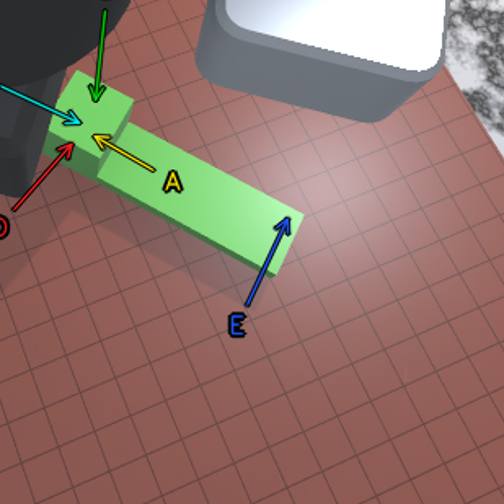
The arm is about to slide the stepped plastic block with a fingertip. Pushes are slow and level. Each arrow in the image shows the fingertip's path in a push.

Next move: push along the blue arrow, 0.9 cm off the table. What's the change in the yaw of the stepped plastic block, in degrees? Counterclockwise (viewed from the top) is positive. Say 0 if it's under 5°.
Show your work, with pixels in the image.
The push goes from (247, 304) to (287, 219).
In the image, it goes mostly up.
The center of mass is at (136, 159).
The push's line passes right of the center of mass.
Pushing up, right of the center of mass, turns it counterclockwise.
Answer: 20
